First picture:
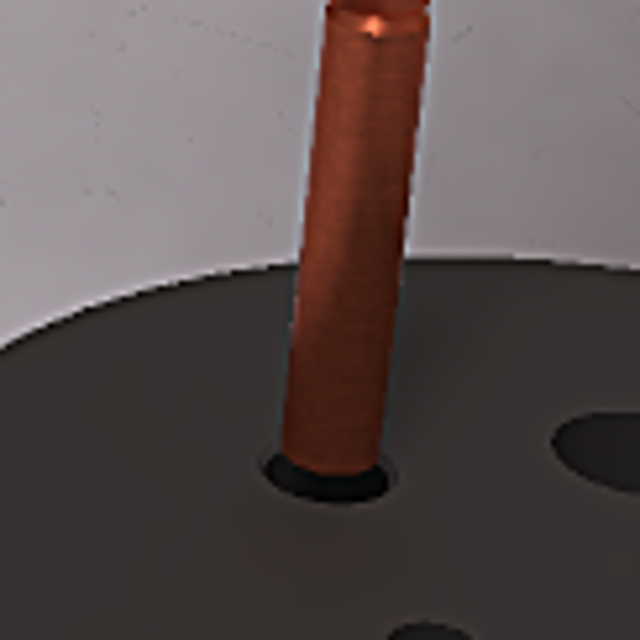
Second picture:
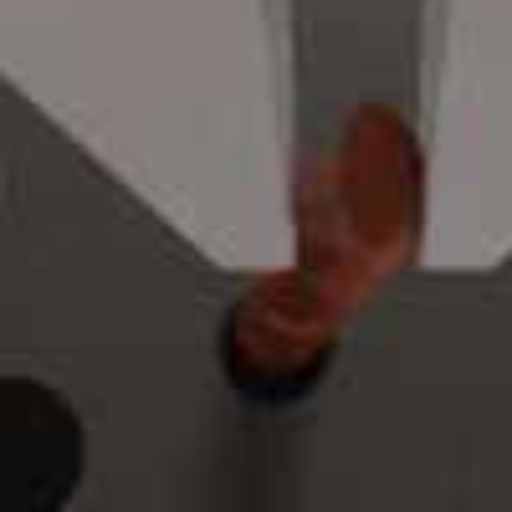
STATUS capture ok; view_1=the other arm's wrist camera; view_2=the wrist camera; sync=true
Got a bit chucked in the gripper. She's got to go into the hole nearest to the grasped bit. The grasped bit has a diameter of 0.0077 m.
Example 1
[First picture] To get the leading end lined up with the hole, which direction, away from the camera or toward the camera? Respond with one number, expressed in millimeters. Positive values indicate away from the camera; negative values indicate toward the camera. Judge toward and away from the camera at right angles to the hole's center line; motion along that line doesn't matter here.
1

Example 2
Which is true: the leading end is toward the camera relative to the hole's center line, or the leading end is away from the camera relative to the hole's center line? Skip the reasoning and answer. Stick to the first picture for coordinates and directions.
Toward

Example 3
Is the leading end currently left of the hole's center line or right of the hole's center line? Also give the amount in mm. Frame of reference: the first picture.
0 mm
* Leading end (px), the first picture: [328, 457]
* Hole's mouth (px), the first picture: [327, 468]
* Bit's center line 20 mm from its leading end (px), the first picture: [354, 226]
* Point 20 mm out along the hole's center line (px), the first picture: [352, 239]
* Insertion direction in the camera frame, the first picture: [-0.01, 0.91, 0.41]
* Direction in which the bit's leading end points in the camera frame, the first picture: [-0.01, 0.91, 0.42]
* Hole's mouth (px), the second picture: [276, 346]
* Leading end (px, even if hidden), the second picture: [277, 327]
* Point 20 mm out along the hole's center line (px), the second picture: [291, 328]
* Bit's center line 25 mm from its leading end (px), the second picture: [295, 299]
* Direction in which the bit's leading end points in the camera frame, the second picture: [-0.10, 0.10, 0.99]
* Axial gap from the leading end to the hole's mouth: 2 mm
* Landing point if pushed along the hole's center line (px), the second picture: [276, 329]
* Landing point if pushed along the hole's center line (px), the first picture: [326, 477]

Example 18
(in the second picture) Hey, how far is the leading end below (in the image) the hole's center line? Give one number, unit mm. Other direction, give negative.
-1

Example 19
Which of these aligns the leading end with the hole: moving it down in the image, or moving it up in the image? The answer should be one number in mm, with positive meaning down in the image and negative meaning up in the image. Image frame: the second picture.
1
